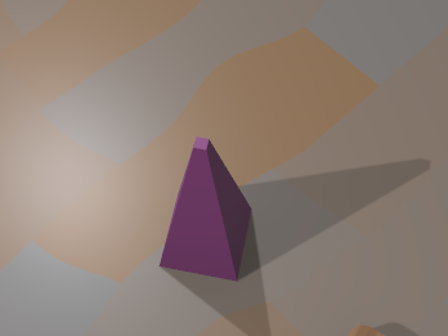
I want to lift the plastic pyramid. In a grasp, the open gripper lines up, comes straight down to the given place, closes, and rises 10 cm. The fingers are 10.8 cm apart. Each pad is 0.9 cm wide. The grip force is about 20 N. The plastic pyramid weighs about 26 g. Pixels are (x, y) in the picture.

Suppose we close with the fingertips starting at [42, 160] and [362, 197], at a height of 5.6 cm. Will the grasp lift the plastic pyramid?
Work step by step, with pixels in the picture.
Way in: clear.
The fingers overlap it by 2.1 cm from their tips.
Width at the pads: 1.1 cm
Once gripped, the pads press on it about 10° from head-on.
Weight: about 26 g
Center of mass: [205, 215], 0.2 cm horizontally from the middle of where it's gripped
The pads can hold that.
Answer: Yes.
